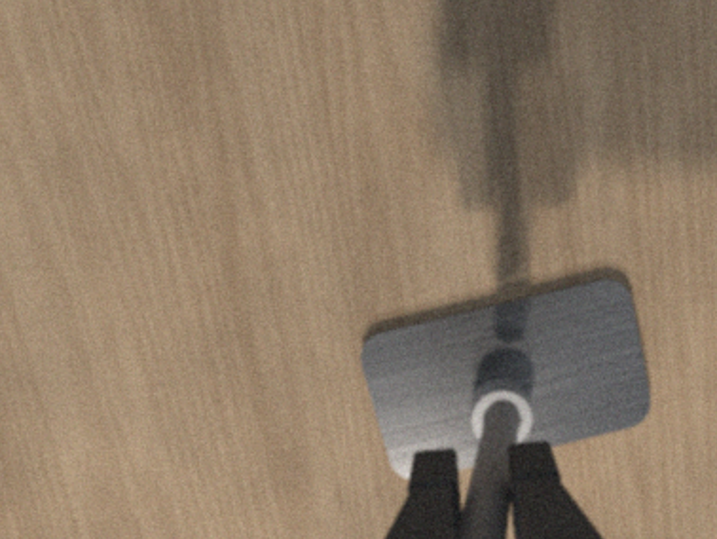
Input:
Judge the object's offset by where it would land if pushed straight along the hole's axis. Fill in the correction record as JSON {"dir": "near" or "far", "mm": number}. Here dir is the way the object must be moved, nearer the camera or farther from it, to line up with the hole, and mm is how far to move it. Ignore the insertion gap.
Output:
{"dir": "far", "mm": 6}
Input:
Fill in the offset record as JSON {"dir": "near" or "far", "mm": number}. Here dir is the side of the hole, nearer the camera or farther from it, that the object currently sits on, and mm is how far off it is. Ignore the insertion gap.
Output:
{"dir": "near", "mm": 6}
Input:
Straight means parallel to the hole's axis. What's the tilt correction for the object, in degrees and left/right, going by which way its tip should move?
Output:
7° left
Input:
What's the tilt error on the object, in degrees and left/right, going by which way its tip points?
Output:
7° right
